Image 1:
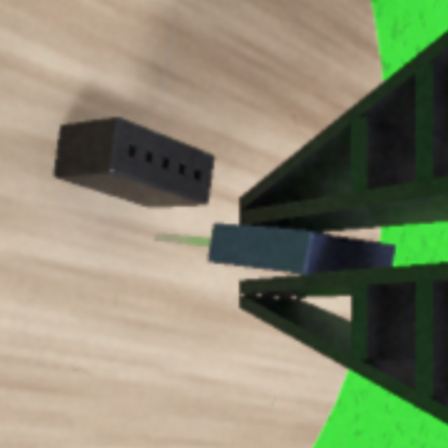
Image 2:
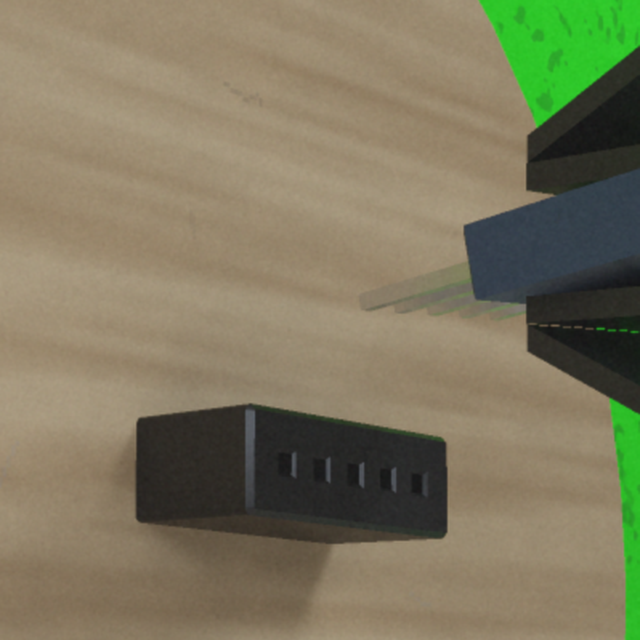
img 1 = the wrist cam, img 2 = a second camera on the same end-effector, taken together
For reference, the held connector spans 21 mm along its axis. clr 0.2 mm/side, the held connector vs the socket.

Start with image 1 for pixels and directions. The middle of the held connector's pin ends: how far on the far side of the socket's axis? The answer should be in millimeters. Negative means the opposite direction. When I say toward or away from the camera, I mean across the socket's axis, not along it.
-3

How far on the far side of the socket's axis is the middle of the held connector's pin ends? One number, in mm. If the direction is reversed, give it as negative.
-3

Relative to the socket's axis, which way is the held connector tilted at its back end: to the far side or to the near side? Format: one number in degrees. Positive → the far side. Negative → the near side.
-1

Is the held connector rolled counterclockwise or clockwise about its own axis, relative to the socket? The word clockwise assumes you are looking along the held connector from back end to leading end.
Counterclockwise

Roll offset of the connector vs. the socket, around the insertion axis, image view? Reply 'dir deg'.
ccw 6

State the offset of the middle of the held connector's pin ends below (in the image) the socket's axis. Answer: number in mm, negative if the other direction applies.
10

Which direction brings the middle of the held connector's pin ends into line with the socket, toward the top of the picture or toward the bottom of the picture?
Up

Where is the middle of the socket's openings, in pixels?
(166, 162)

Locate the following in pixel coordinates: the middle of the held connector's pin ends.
(192, 241)

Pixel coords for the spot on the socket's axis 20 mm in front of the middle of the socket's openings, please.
(311, 149)

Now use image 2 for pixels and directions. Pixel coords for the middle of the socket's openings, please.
(355, 473)

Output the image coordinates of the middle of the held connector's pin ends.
(431, 307)

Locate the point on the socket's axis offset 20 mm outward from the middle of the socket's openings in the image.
(638, 450)

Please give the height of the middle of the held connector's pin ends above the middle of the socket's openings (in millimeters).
6

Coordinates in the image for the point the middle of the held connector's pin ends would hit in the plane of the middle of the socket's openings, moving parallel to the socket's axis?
(358, 319)

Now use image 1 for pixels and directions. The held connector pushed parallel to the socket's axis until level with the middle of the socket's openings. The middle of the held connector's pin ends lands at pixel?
(155, 241)
